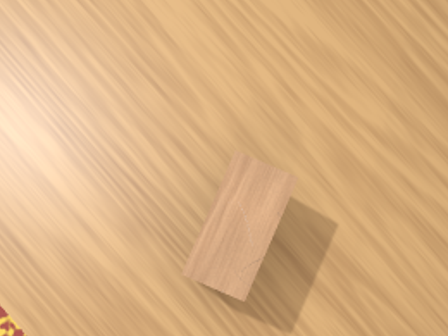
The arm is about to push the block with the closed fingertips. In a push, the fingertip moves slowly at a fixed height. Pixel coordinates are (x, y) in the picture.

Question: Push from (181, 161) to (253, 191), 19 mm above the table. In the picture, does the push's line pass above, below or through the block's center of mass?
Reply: Above it

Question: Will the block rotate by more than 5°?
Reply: Yes
